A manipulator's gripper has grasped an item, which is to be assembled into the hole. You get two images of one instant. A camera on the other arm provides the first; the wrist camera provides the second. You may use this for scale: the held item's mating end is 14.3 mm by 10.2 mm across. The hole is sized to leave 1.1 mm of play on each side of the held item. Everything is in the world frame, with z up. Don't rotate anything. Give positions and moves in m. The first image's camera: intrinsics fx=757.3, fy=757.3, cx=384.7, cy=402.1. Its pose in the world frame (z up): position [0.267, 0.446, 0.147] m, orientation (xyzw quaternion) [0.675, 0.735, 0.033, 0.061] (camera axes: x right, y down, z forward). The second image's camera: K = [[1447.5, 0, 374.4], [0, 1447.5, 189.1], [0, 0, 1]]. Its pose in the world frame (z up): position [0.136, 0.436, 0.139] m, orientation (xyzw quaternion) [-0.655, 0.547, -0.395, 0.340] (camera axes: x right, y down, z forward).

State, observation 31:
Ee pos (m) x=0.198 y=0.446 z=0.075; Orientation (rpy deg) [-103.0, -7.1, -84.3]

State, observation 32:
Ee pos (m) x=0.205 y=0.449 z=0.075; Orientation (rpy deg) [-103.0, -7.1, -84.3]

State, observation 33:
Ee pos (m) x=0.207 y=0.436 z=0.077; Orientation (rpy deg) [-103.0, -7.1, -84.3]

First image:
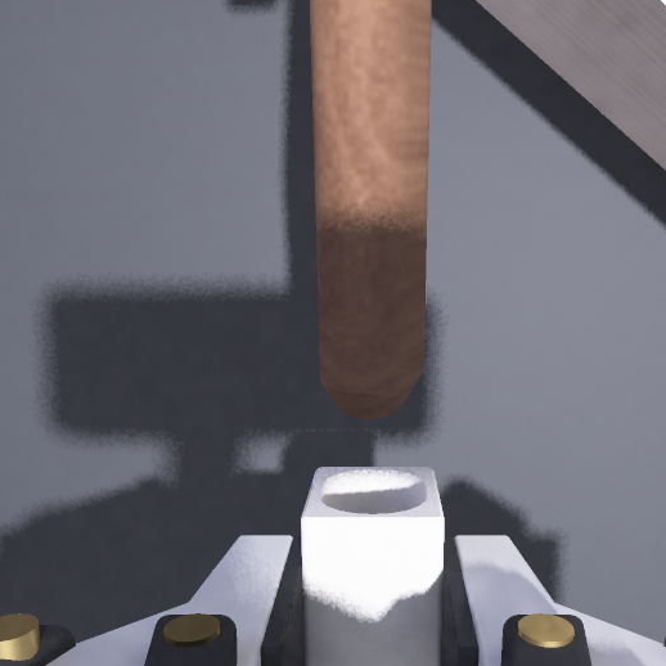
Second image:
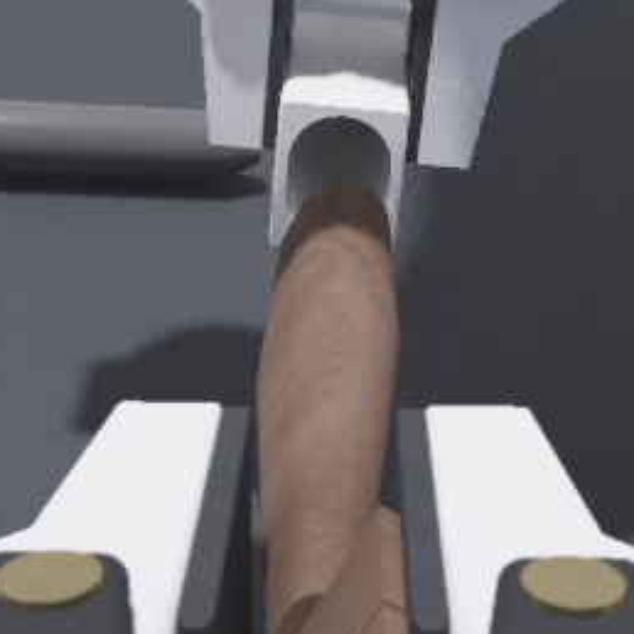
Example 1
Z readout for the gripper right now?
0.077
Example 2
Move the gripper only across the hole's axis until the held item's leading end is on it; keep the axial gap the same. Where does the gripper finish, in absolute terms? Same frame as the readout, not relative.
x=0.207 y=0.436 z=0.079
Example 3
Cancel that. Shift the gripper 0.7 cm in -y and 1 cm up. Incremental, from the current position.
x=0.000 y=-0.007 z=0.010
